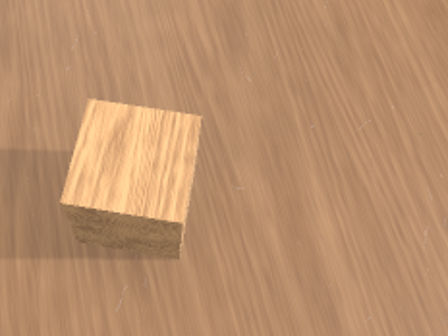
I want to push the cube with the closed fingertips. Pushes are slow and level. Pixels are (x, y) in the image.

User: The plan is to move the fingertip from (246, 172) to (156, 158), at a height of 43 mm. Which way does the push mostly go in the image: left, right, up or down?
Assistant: left

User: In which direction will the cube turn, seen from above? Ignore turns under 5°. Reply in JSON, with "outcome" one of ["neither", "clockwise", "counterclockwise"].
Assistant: {"outcome": "counterclockwise"}
